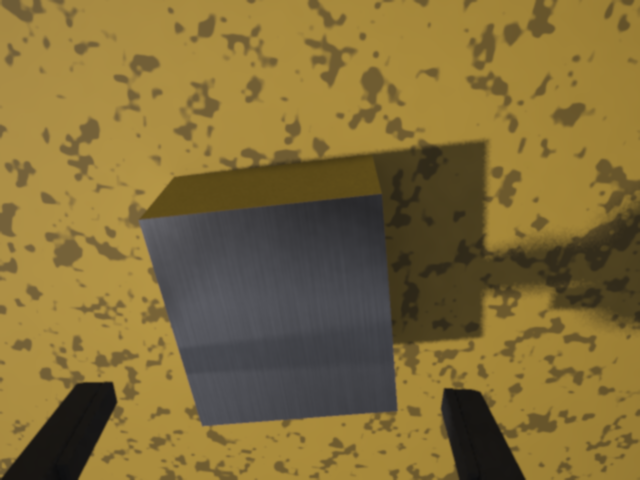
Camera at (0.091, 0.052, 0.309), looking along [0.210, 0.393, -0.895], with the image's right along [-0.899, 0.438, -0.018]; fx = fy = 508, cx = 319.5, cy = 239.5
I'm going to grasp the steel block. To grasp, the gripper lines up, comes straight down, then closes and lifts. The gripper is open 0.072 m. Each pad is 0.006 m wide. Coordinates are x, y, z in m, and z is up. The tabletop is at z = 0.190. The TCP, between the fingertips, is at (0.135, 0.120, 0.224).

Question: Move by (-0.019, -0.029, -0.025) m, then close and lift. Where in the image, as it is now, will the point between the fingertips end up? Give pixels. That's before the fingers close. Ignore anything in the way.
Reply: (302, 204)

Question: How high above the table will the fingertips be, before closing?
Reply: 0.009 m

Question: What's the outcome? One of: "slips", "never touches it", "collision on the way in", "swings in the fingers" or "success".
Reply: success

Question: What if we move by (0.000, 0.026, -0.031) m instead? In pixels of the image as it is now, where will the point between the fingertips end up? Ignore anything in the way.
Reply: (329, 380)

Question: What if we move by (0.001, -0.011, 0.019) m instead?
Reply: (234, 427)
